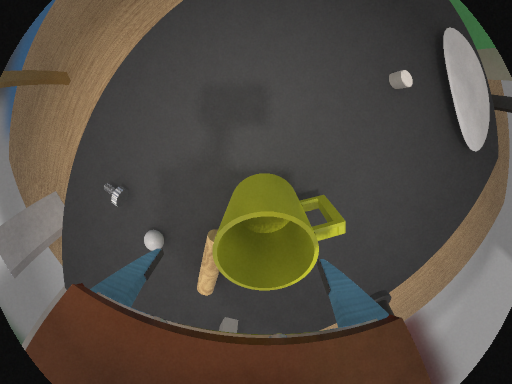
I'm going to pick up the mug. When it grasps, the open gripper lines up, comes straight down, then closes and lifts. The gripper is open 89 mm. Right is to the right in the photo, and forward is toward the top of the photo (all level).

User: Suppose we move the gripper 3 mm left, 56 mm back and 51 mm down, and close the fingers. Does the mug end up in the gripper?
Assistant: No
